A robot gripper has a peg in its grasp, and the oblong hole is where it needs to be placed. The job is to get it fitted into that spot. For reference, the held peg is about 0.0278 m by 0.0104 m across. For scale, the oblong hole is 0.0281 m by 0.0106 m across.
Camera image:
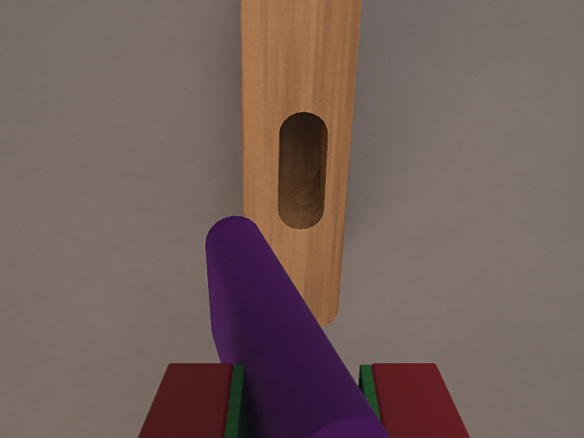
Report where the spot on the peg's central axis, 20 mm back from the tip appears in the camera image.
x=260, y=343
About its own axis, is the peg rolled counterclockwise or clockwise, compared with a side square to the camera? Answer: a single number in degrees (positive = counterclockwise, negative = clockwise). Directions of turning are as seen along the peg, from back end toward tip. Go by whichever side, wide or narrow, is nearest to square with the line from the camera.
-18
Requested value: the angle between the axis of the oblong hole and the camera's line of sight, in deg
22
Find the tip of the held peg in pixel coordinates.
x=236, y=285
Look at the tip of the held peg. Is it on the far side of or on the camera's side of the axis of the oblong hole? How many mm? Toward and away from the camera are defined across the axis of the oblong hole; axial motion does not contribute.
11 mm to the far side
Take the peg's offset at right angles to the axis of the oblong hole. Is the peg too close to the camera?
No.
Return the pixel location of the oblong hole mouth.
x=302, y=173
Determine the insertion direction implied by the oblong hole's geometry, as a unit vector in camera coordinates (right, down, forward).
[0.00, -0.45, 0.89]
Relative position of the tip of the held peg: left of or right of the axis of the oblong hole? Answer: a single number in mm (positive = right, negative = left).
-12
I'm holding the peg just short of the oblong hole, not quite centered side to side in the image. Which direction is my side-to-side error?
Leftward.
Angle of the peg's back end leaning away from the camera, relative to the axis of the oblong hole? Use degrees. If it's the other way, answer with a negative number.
-7
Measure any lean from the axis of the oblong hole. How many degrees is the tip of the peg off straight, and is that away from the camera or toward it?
7°, away from the camera
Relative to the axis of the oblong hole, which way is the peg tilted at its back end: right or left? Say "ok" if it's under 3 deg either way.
right
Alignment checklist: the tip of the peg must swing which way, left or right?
right
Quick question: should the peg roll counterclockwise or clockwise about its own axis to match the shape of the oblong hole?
clockwise
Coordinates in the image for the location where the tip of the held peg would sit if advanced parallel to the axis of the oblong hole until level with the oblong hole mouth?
x=246, y=215
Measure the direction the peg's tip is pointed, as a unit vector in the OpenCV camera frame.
[-0.28, -0.35, 0.90]
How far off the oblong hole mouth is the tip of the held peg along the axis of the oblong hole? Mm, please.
29 mm
